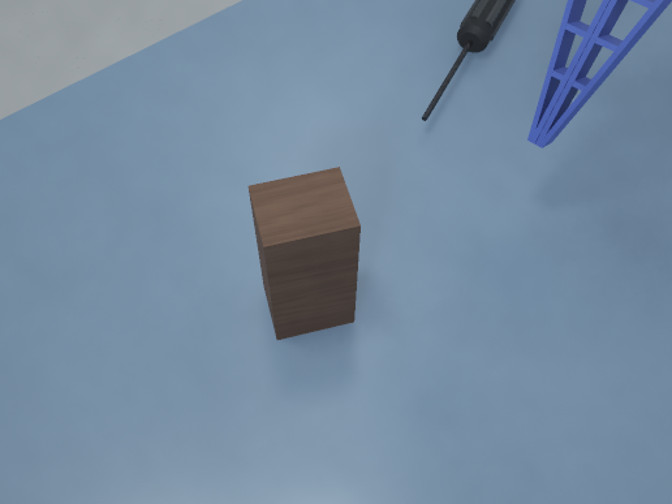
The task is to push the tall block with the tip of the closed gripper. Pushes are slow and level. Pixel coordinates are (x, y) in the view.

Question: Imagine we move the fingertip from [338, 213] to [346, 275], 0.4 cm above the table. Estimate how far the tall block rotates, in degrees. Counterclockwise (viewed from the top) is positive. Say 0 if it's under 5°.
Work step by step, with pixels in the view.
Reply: In the view, it goes mostly down.
The center of mass is at [305, 260]. Projected to the push's height, it's at [307, 299].
The push's line passes right of the center of mass.
Pushing down, right of the center of mass, turns it clockwise.
Answer: -18
